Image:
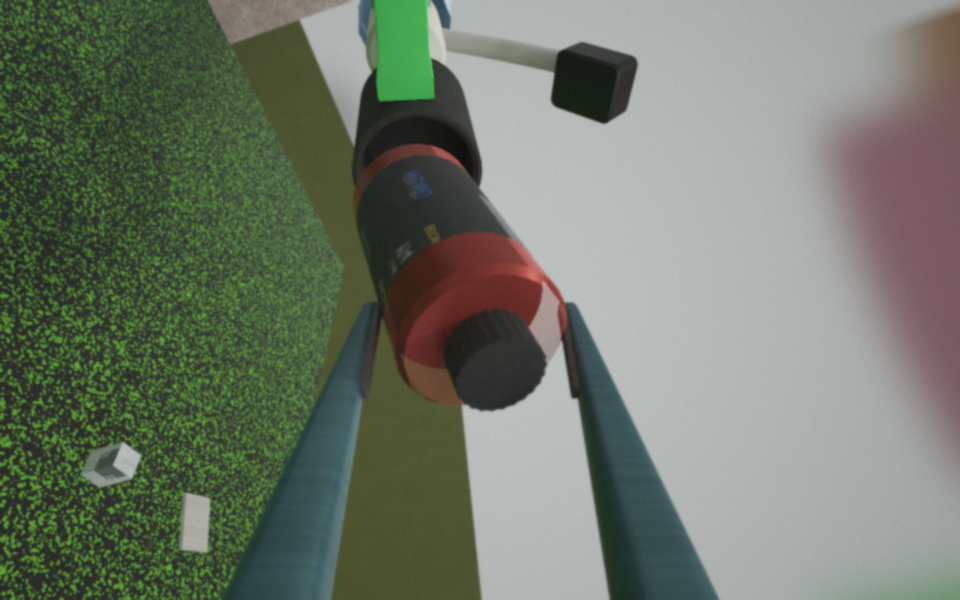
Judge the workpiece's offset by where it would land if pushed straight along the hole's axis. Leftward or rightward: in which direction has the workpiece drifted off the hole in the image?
Leftward
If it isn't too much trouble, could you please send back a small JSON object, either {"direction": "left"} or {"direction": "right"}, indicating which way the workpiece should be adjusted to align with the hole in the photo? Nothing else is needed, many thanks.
{"direction": "right"}
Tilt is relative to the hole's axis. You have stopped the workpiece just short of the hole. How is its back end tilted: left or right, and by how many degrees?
Right, 11°
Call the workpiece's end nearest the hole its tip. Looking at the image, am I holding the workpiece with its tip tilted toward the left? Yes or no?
Yes
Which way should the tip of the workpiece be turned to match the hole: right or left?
Right
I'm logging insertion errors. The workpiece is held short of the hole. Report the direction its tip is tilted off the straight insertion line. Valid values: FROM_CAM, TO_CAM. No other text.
FROM_CAM
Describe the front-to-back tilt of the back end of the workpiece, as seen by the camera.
Leaning toward the camera
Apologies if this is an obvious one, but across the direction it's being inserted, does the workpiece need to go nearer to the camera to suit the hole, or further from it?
further
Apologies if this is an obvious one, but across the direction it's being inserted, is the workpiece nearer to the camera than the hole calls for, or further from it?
nearer
